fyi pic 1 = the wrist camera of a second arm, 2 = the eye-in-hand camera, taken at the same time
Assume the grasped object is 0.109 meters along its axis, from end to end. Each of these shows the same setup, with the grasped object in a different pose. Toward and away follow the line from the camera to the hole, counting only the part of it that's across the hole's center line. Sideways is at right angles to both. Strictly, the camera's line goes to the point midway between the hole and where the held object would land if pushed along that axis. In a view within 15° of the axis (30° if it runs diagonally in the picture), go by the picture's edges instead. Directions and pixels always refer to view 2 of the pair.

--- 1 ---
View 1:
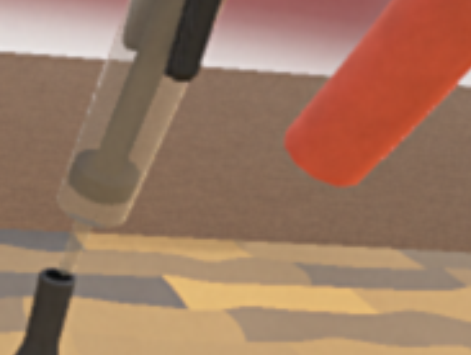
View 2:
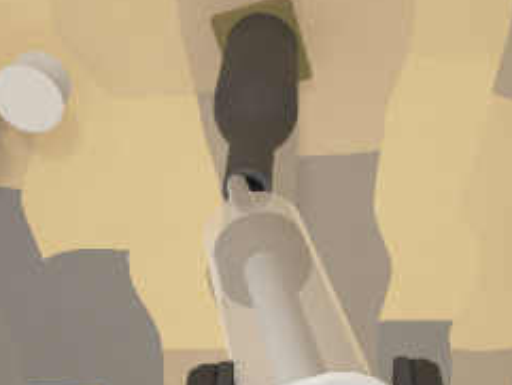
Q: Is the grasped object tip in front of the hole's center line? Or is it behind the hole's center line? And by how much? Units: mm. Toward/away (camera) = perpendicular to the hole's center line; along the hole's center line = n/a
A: in front, 2.2 mm

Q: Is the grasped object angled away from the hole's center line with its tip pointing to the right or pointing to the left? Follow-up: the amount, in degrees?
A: left, 12°
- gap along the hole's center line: 0.7 mm

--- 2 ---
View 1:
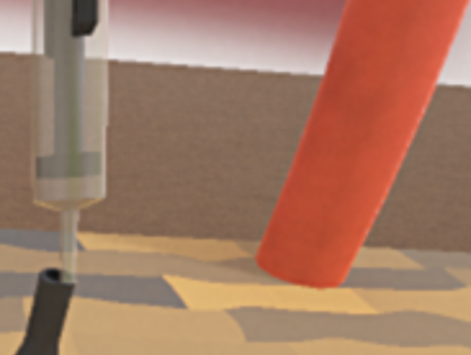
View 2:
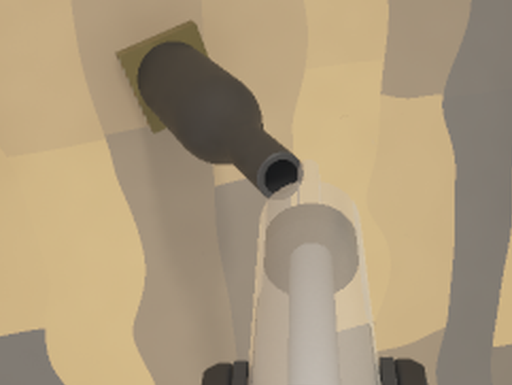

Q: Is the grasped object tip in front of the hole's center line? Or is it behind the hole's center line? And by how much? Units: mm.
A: behind, 3.6 mm

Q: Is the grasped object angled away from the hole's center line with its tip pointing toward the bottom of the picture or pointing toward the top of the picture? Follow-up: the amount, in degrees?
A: up, 22°
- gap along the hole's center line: 1.1 mm

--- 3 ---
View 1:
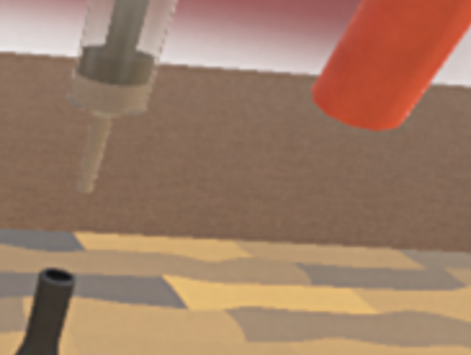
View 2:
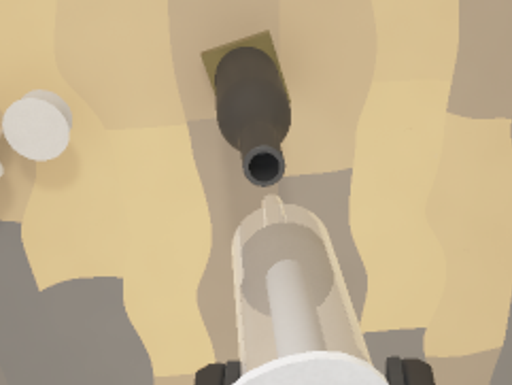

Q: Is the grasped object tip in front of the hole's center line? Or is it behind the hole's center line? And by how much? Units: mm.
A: in front, 1.3 mm

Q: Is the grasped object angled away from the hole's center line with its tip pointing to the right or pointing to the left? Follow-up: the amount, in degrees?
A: 0°
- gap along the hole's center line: 28.1 mm

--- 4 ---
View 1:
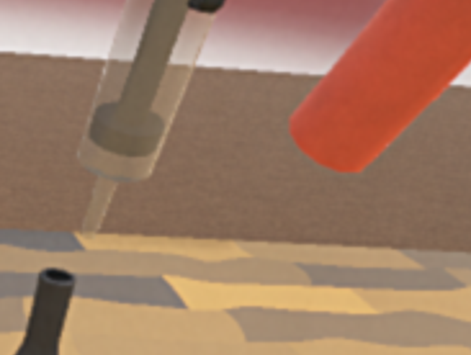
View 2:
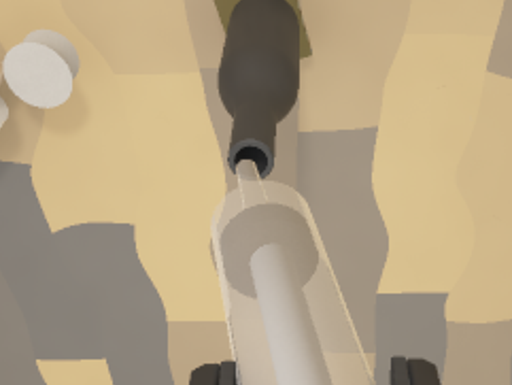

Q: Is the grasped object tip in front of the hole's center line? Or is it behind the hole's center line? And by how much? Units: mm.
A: in front, 6.0 mm

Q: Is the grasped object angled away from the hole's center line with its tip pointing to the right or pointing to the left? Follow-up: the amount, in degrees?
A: left, 11°
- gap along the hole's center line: 14.2 mm
